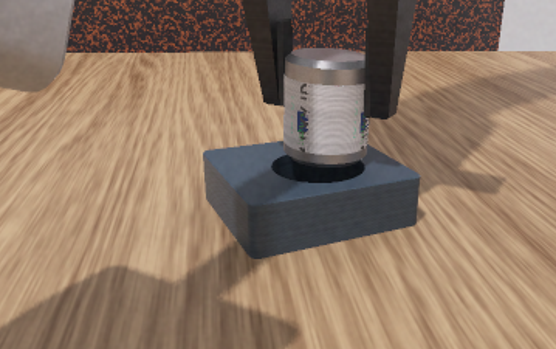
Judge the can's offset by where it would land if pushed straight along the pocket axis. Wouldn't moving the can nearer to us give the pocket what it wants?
Yes
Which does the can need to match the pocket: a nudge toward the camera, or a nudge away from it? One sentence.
It needs a nudge toward the camera.
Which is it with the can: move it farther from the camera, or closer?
Move it closer to the camera, 5 mm.
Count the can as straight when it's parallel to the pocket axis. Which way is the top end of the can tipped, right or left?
It's tipped right.
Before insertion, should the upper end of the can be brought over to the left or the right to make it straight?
left
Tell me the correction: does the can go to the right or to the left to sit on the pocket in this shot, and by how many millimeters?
To the left, 2 millimeters
